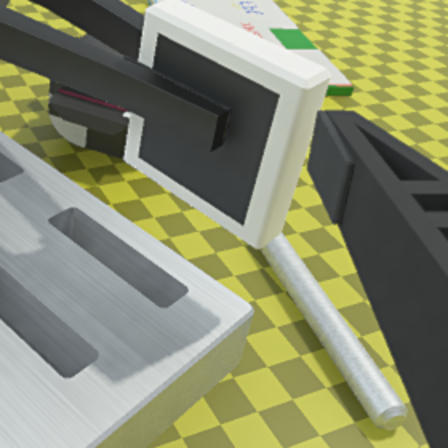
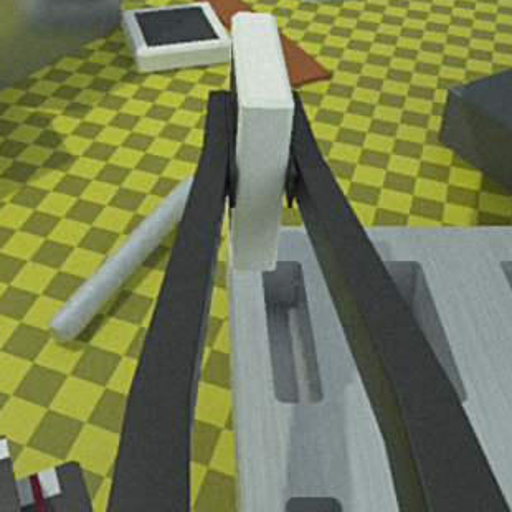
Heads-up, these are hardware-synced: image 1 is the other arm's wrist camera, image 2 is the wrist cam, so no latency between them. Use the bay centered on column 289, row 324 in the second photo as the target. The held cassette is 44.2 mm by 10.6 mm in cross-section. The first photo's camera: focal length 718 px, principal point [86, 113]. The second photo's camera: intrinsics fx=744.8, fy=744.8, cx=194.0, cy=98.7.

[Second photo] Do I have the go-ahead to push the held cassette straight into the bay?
No. Swing the held cassette's top 2° nearer to the camera, pivoting on its lower end. Move the held cassette 12.7 mm to the right and 13.8 mm nearer to the camera. Then slide it straight in.
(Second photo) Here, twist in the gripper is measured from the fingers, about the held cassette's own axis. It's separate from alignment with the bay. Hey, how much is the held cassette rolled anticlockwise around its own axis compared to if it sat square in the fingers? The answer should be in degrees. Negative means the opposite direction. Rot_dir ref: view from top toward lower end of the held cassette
0
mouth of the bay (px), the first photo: [114, 253]
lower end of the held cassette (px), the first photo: [197, 197]
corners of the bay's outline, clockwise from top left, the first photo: [45, 220], [73, 205], [191, 290], [163, 310]
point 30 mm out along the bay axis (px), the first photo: [127, 163]
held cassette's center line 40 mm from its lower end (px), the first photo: [228, 59]
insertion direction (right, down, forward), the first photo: [-0.09, 0.86, 0.51]
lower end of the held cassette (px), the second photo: [246, 213]
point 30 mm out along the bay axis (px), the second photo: [298, 236]
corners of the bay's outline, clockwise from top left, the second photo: [260, 260], [301, 260], [324, 402], [274, 402]
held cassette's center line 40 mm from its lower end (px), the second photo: [258, 75]
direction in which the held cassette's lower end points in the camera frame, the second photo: [-0.03, 0.86, 0.51]
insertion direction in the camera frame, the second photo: [0.00, 0.84, 0.54]
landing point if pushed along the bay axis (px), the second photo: [243, 279]
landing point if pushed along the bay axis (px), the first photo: [183, 267]
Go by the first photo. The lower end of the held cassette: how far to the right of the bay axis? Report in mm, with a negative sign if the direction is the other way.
18.8
